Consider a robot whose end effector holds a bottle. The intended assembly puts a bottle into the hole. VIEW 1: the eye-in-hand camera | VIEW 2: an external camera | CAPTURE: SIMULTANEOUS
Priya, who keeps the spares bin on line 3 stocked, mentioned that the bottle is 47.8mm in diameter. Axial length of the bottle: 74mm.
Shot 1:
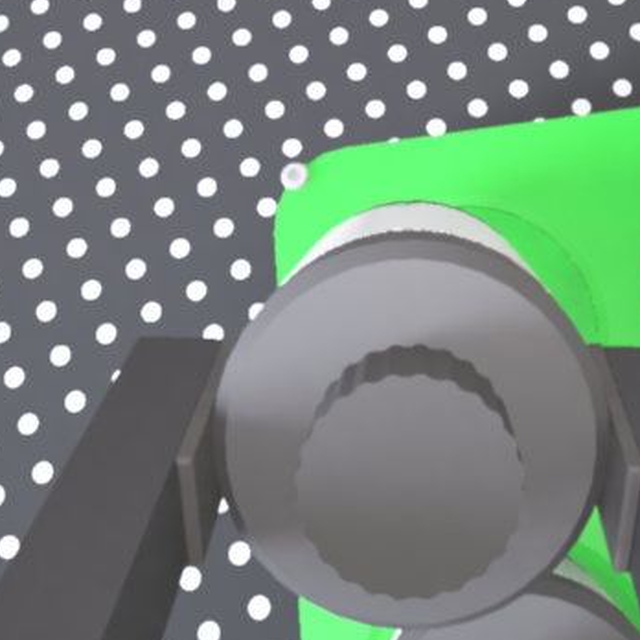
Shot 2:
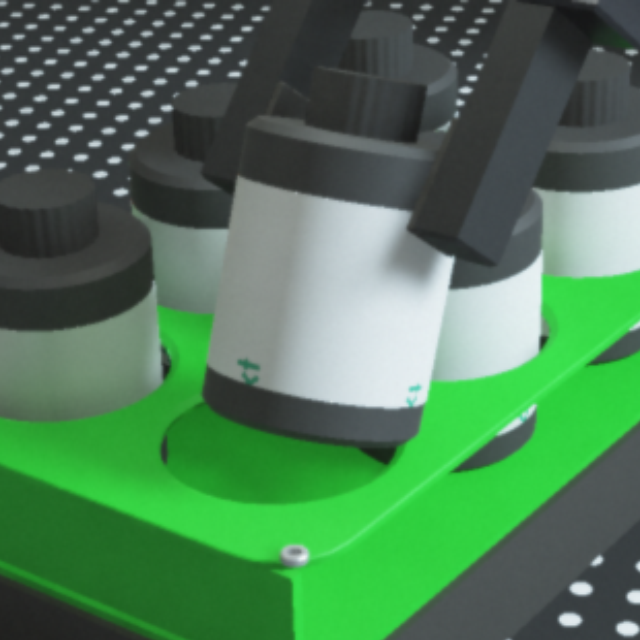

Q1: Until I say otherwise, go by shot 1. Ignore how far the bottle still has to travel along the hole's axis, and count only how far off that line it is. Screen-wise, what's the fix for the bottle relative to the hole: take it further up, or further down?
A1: Take it further down on the screen.
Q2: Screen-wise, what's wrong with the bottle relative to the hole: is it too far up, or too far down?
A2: It's too far up on the screen.
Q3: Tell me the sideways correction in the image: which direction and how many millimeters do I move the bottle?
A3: Right, 10 mm
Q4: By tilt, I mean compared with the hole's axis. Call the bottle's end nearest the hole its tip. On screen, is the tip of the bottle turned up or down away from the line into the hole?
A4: up
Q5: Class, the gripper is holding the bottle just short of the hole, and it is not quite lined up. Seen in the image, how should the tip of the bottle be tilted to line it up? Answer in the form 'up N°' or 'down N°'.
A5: down 21°
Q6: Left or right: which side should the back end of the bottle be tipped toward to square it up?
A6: Left
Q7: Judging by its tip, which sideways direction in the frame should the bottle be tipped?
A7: Right
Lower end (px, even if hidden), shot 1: x=413, y=321
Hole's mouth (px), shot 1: x=466, y=330
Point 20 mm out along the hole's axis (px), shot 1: x=465, y=315
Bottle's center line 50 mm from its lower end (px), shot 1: x=411, y=409
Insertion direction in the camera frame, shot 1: [0.06, 0.31, 0.95]
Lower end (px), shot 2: x=308, y=421
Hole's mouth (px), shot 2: x=278, y=437
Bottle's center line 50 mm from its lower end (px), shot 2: x=349, y=191
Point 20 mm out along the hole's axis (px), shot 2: x=274, y=357
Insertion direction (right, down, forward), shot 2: [0.06, 0.85, 0.52]
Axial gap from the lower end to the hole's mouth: 8 mm
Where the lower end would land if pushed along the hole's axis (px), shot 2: x=309, y=453
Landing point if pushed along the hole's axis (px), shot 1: x=416, y=327
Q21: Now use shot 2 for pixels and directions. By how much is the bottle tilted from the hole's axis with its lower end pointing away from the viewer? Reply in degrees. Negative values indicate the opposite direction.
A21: -18
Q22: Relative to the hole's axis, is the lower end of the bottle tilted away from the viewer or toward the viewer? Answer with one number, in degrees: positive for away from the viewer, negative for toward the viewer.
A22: -18
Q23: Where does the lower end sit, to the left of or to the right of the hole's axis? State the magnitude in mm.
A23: Right, 7 mm
